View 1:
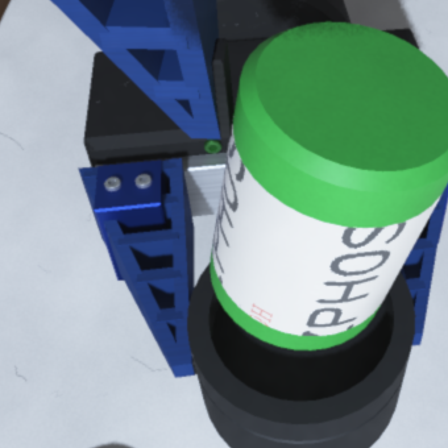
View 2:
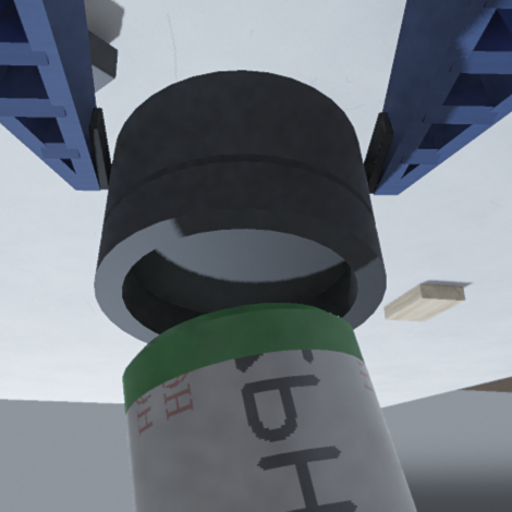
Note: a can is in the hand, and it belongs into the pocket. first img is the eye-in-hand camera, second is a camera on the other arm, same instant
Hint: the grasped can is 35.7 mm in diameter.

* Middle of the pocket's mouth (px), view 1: (301, 311)
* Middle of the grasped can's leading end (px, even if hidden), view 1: (297, 273)
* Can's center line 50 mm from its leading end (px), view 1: (358, 97)
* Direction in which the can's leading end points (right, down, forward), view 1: [-0.22, 0.64, 0.74]
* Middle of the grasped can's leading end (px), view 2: (237, 352)
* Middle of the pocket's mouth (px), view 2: (239, 299)
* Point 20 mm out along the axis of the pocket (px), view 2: (242, 416)
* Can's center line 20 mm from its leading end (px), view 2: (267, 490)
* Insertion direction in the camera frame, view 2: [0.00, -0.81, 0.59]
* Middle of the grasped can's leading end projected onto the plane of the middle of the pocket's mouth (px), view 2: (236, 291)
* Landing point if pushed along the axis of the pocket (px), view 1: (297, 301)
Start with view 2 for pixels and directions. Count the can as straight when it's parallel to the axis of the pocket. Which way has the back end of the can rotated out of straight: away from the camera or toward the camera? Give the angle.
Away from the camera, 2.8°
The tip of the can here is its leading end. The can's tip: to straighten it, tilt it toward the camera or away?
Away, by 2.8°.
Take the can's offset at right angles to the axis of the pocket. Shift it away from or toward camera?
Away
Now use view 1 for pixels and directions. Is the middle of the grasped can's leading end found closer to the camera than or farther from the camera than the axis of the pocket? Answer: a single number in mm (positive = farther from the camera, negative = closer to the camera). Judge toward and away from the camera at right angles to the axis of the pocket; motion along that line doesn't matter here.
+3
